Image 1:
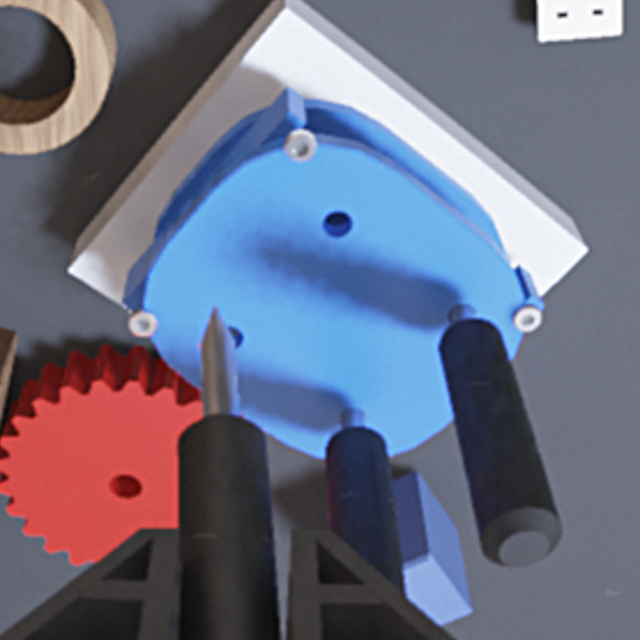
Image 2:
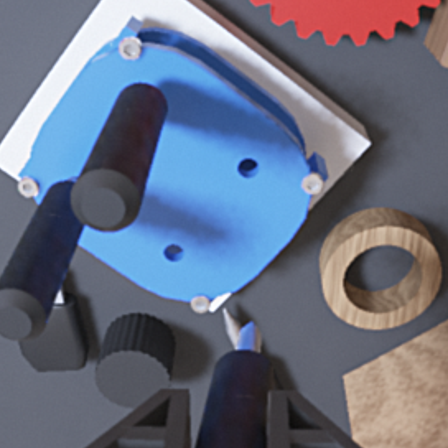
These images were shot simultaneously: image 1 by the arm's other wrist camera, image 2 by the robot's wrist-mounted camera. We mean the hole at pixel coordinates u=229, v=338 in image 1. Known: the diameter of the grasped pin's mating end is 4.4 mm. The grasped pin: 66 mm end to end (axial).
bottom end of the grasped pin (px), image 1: (215, 307)
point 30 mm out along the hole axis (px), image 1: (223, 461)
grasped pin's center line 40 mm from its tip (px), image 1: (227, 573)
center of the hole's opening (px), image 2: (248, 168)
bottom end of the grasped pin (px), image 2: (252, 323)
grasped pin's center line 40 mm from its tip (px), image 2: (234, 430)
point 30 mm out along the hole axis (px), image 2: (248, 237)
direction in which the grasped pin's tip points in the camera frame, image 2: [0.14, -0.22, 0.97]
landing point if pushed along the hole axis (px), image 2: (251, 258)
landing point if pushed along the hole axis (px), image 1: (221, 216)
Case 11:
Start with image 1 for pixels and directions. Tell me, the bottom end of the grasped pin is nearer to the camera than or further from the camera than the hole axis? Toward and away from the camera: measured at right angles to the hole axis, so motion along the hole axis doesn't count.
nearer
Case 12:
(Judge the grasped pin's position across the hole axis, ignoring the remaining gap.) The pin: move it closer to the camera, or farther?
Farther
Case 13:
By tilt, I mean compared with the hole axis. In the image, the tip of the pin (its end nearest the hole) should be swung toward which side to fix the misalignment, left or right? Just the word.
right
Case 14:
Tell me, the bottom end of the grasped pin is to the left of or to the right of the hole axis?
left
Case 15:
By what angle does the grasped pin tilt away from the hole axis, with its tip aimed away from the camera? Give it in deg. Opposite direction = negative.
-11
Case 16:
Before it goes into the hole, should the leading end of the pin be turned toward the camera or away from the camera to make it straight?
away
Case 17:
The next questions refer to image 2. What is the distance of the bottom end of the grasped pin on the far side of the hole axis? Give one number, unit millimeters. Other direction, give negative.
21.9
